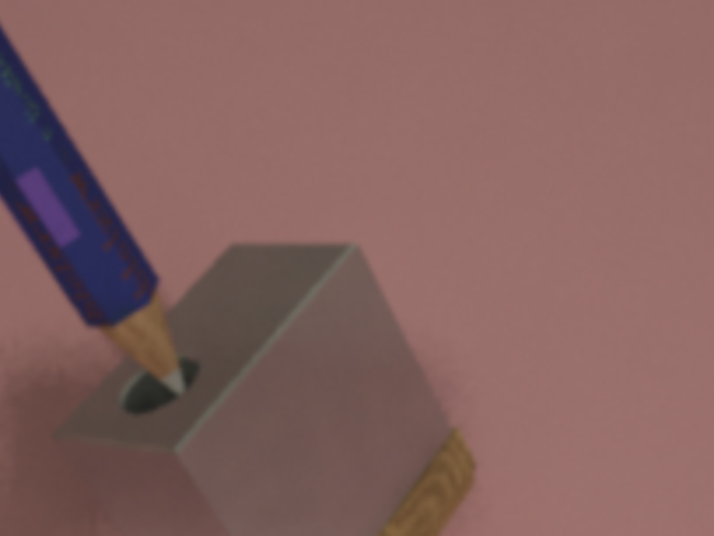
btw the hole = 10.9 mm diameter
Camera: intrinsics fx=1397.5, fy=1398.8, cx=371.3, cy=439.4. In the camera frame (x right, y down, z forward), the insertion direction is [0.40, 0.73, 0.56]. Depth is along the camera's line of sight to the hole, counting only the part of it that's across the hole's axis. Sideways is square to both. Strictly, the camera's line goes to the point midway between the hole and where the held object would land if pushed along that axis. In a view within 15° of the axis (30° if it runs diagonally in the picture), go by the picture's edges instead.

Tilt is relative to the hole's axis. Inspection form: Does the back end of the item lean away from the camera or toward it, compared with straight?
The back end leans 2° away from the camera.

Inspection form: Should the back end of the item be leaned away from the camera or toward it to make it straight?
The back end should be leaned 2° toward the camera.

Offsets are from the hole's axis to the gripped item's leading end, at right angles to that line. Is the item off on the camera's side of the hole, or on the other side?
the camera's side

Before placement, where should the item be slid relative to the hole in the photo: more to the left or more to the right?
It should be slid more to the left.

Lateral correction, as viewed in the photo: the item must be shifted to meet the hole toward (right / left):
Left

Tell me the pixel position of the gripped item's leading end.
(181, 391)

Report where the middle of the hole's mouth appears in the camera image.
(159, 383)

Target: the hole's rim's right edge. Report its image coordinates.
(196, 360)

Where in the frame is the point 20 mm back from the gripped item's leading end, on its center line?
(94, 257)

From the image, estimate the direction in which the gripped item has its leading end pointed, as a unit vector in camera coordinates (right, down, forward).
[0.42, 0.74, 0.52]

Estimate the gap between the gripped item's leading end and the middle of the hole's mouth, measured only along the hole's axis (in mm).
2

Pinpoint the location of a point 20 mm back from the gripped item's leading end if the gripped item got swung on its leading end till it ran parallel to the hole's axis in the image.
(96, 259)

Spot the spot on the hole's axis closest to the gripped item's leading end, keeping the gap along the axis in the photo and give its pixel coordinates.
(152, 372)

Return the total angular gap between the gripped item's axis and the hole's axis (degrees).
2
